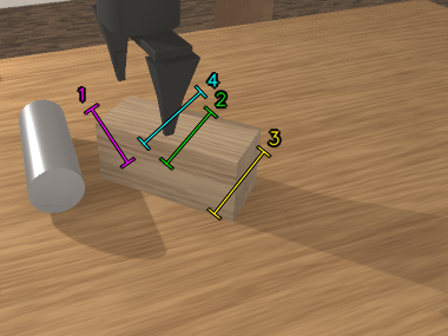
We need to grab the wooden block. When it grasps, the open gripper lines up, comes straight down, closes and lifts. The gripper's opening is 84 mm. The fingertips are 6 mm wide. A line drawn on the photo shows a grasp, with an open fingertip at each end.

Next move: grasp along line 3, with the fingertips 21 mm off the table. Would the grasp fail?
No.
